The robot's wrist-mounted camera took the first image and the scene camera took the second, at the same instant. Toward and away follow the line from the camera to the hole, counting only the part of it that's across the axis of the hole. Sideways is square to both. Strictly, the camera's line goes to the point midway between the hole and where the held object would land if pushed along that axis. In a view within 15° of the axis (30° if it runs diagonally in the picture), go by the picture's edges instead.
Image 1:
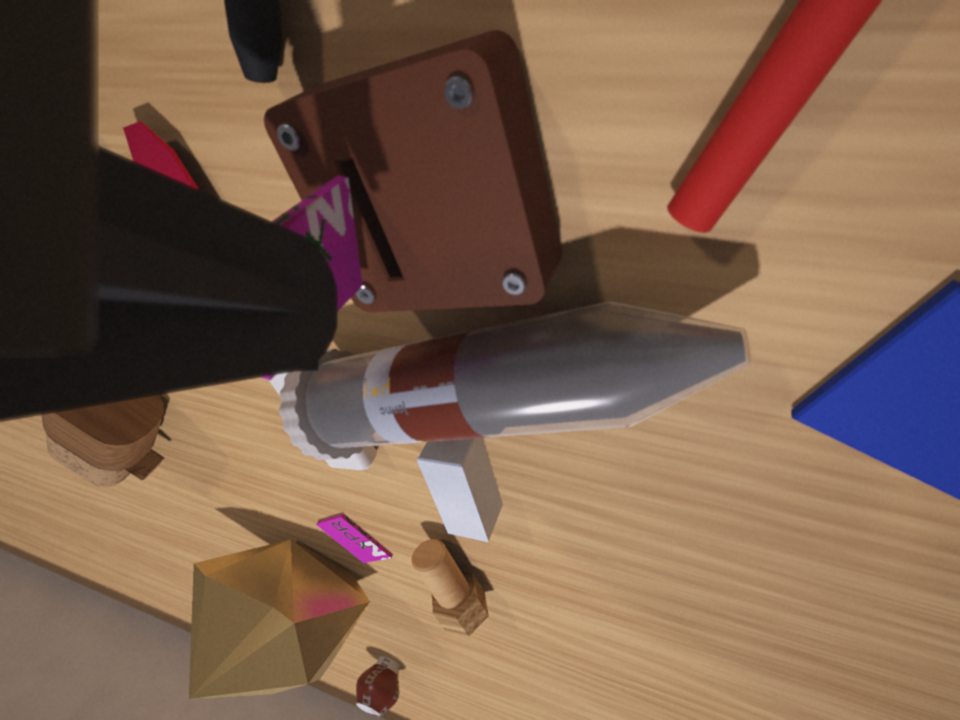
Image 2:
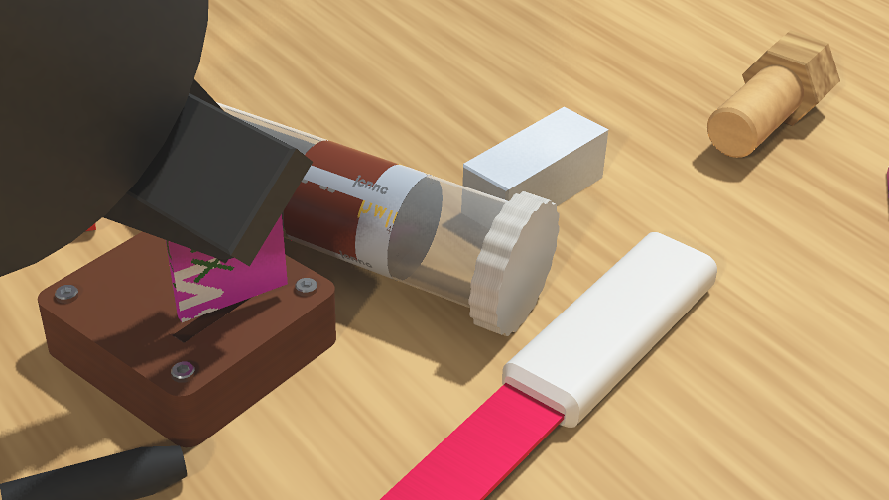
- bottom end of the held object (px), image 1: (351, 234)
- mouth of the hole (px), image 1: (371, 224)
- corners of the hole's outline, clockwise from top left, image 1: (337, 164), (351, 160), (402, 278), (388, 279)
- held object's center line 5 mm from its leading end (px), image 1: (338, 245)
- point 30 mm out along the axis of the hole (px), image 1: (281, 308)
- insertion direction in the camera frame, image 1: [0.35, -0.63, 0.69]
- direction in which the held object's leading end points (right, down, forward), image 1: [0.35, -0.62, 0.71]
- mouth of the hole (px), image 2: (223, 306)
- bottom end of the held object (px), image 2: (233, 300)
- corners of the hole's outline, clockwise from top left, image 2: (172, 333), (261, 274), (272, 281), (183, 340)
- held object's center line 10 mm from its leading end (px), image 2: (229, 264)
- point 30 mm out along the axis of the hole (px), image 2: (212, 191)
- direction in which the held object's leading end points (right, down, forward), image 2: [-0.01, 0.78, 0.63]
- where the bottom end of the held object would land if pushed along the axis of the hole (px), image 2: (234, 312)
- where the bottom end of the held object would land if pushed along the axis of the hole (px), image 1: (359, 227)

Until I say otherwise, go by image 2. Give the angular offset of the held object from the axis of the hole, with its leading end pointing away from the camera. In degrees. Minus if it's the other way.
0

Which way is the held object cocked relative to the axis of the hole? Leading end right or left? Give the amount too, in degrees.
1° right

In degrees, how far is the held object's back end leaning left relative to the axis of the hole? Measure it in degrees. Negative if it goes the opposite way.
1

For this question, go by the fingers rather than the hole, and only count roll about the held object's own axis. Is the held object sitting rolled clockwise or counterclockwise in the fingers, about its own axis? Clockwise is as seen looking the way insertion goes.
clockwise

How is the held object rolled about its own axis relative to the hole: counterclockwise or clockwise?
clockwise

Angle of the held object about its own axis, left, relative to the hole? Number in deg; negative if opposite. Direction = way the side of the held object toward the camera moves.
19

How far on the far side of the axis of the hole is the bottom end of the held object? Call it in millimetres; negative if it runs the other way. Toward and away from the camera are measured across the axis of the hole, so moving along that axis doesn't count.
-2

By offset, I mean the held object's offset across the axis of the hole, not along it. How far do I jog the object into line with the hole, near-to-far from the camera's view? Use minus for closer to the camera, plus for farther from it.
+2 mm
